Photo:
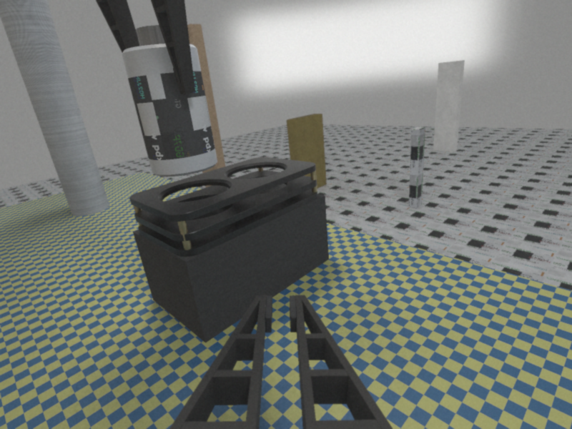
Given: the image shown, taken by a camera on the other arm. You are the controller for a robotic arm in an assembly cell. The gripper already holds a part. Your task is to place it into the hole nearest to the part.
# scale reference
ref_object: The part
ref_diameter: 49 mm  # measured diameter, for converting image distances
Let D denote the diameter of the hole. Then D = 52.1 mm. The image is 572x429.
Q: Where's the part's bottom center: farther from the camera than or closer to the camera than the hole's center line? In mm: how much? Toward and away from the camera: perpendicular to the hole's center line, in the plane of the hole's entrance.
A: Unclear from this view: somewhere between 5.0 mm farther and 17.0 mm farther. A closer look or another angle would help.

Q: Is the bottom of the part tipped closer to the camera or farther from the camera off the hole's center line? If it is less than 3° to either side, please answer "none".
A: none

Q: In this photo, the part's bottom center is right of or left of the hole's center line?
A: Left

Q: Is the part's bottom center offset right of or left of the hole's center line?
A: Left
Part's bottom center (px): (185, 168)
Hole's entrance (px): (195, 189)
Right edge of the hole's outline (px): (229, 183)
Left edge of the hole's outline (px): (160, 195)
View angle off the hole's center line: 75°
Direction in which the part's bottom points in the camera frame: [0.10, 0.92, 0.37]
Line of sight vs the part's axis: 78°
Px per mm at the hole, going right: 1.3
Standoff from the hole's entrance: 15.9 mm
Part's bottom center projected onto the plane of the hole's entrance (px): (190, 188)
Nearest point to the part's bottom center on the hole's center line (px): (191, 169)
